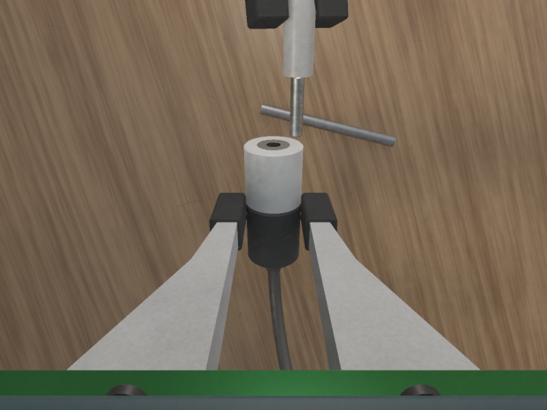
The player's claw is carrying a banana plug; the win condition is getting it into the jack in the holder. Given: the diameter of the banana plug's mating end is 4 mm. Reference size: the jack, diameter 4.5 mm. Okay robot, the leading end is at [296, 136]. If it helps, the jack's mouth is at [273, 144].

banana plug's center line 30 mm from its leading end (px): [299, 28]
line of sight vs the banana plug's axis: 73°
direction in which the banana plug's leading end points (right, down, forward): [0.00, 0.88, 0.47]
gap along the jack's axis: 1.9 mm
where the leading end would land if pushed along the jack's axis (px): [295, 142]
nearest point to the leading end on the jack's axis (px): [273, 138]
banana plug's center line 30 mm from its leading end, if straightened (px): [299, 28]
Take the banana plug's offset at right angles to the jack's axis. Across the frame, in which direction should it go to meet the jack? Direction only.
left
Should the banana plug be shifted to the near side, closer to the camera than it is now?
Yes
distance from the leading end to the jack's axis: 7.4 mm
